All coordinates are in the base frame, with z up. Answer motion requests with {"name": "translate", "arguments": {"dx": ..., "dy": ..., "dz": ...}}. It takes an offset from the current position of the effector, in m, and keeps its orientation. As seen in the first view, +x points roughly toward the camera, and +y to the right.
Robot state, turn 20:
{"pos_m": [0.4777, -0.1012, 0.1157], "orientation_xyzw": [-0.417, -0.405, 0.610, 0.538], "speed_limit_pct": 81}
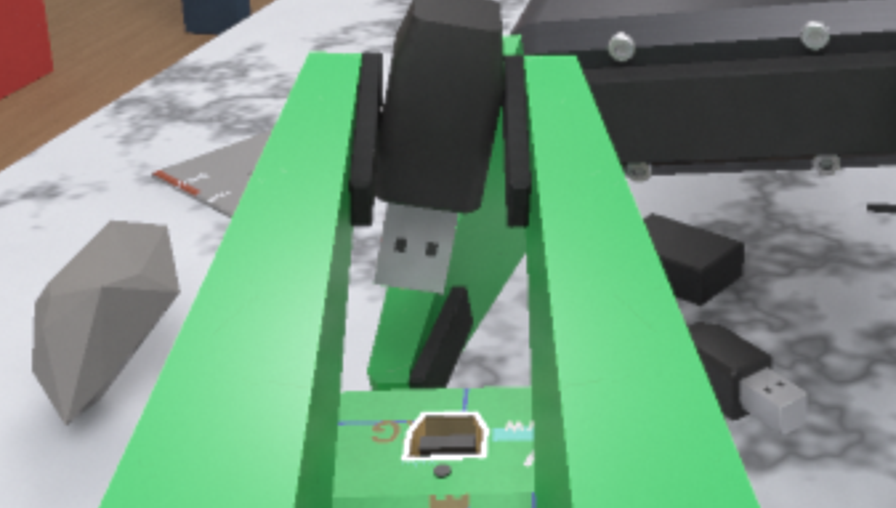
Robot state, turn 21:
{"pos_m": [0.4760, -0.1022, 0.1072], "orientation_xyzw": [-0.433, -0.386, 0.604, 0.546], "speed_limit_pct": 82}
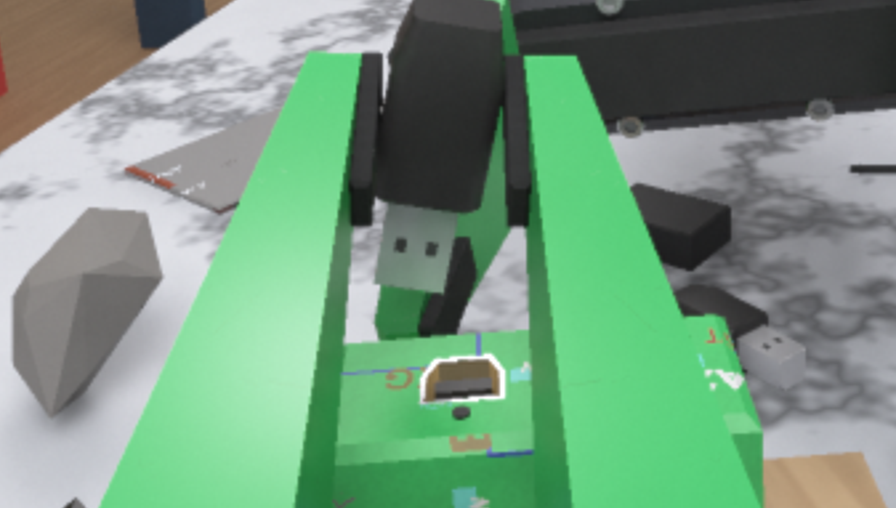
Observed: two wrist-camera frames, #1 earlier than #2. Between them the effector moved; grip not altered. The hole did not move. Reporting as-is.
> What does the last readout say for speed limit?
82%

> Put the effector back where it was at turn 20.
{"name": "translate", "arguments": {"dx": 0.0017, "dy": 0.0010, "dz": 0.0085}}
